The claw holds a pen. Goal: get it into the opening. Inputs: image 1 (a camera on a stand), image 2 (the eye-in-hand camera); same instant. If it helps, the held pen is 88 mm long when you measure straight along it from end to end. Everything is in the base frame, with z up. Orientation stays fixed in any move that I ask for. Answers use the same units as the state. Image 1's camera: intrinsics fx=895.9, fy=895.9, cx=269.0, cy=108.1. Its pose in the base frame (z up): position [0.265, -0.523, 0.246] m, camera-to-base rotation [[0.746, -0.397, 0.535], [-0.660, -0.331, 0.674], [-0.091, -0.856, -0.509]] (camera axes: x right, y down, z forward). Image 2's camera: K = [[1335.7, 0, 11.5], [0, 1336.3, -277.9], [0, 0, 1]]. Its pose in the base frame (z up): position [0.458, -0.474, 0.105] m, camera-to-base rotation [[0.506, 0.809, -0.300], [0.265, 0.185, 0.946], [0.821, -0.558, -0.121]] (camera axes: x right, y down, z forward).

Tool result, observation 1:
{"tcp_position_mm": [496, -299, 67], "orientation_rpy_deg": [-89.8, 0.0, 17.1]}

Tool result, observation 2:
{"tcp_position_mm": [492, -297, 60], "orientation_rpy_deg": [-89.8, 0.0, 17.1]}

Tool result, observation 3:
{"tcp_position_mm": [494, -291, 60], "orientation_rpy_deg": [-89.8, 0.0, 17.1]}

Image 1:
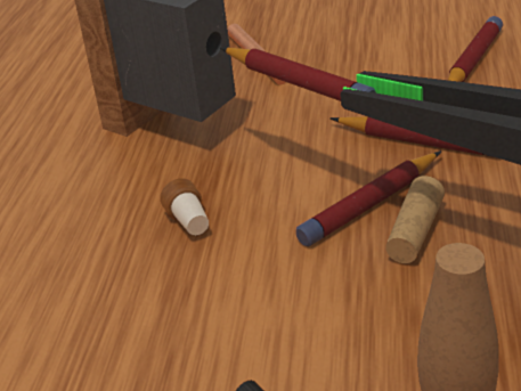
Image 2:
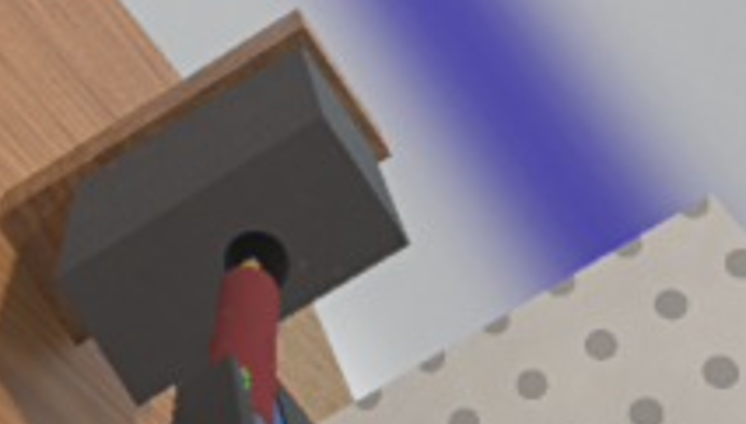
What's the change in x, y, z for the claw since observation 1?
[-2, 8, -7]
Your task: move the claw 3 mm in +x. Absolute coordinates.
[497, -291, 60]
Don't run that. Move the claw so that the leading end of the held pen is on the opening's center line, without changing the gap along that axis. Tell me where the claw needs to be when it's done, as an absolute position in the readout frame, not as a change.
[497, -290, 59]
